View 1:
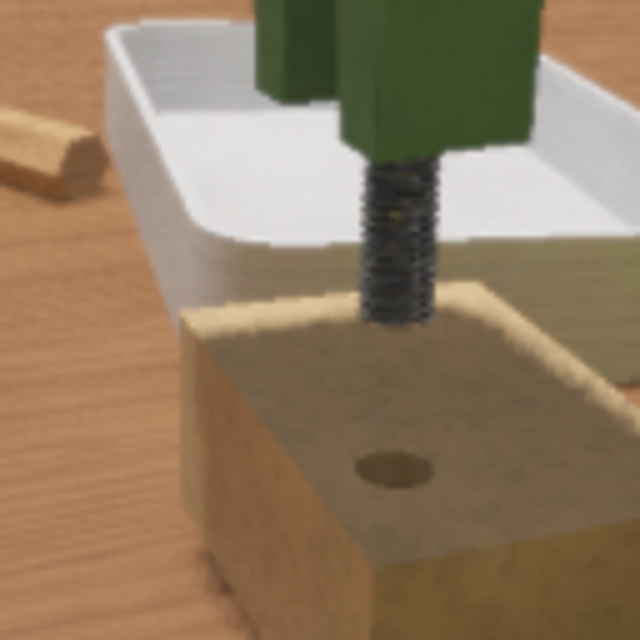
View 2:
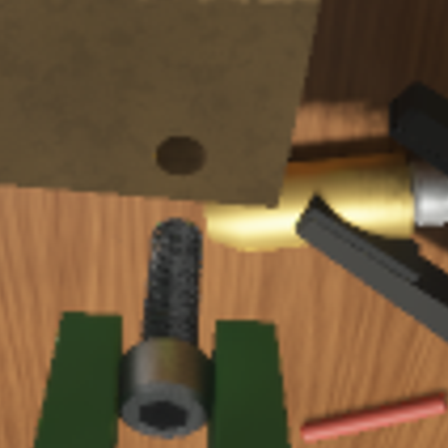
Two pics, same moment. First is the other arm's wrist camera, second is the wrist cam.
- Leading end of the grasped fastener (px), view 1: (395, 316)
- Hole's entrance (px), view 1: (394, 469)
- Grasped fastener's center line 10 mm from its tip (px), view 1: (399, 219)
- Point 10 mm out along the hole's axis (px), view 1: (400, 381)
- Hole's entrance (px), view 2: (181, 156)
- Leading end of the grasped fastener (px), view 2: (177, 235)
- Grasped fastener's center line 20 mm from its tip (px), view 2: (169, 341)
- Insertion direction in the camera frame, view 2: [0.05, -0.70, 0.71]
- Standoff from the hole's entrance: 17.2 mm
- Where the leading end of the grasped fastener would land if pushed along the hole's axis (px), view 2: (180, 160)
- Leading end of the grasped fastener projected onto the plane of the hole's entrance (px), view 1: (386, 470)
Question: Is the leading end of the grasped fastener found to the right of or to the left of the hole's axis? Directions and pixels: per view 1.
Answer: Left
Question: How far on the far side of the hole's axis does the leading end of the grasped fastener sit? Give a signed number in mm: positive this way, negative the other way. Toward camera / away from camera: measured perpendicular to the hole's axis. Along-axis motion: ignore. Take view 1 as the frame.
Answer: -0.4
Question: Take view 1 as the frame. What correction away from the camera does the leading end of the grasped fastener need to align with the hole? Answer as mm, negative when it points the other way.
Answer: +0.4
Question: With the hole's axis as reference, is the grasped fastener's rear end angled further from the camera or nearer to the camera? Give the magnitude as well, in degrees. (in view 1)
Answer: 1° further
